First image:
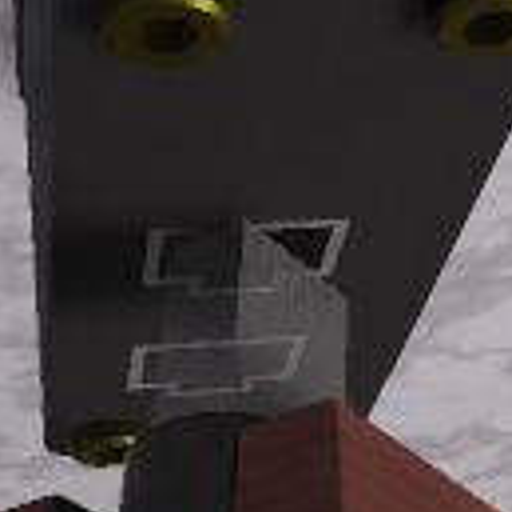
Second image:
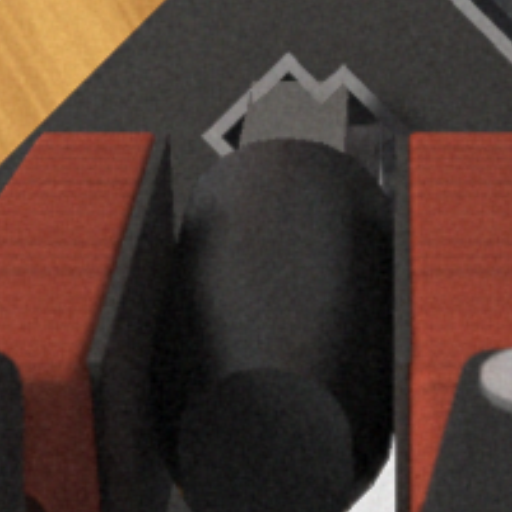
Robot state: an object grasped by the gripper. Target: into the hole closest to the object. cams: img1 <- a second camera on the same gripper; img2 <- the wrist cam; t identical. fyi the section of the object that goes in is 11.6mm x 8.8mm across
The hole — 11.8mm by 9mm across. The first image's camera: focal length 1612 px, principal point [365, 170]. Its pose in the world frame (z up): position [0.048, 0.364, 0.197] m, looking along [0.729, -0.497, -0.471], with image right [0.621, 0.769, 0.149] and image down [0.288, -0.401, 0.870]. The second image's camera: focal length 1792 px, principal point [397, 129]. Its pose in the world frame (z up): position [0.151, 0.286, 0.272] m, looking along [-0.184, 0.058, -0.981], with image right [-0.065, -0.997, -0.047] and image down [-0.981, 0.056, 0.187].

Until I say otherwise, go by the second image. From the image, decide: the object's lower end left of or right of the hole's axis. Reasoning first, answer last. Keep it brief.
Tip at [302, 156], hole at [313, 162]
Gap along the axis ≈ 1.5 mm
Pushed straight in, it lands at [304, 152]
Its miss has a component of 8.9 px left
Scale that way ≈ 14.04 px/mm
Offset = 8.9 / 14.04 = 0.6 mm
Answer: left
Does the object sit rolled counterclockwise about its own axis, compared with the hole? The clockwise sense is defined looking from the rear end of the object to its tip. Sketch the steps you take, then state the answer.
Across its tip, its midline runs from [239, 156] to [364, 156]
Matched to the hole, that would run from [258, 196] to [346, 116]
So it's rolled about 45° clockwise
Answer: no
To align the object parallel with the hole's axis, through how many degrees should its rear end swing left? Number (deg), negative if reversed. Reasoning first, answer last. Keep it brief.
Tip at [302, 156]
30 mm back along its center line: [275, 380]
If it were straight, that would be at [246, 268]
The difference has a component of 25.0 px right
At about 18.36 px/mm, that's 25.0 / 18.36 = 1.4 mm
Its rear end leans asin(1.4 / 30) = 3° that way, so its tip points left
Answer: 3
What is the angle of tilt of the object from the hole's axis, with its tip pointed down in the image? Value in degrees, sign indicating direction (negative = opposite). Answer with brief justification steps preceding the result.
Tip at [302, 156]
30 mm back along its center line: [275, 380]
If it were straight, that would be at [246, 268]
The difference has a component of 116.0 px down in the image
At about 17.65 px/mm, that's 116.0 / 17.65 = 6.6 mm
Its rear end leans asin(6.6 / 30) = 13° that way, so its tip points up in the image
Answer: -13
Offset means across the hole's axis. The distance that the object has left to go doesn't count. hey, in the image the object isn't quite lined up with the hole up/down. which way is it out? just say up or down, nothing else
up
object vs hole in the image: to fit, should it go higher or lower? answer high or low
low
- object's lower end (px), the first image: [260, 271]
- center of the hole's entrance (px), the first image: [244, 252]
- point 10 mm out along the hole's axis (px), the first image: [261, 386]
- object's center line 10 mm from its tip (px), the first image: [252, 399]
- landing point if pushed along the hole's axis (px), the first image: [257, 252]
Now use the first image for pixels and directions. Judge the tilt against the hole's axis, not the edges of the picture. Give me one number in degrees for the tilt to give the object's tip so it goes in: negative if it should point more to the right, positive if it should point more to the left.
+9°
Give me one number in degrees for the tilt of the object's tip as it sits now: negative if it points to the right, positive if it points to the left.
-9°
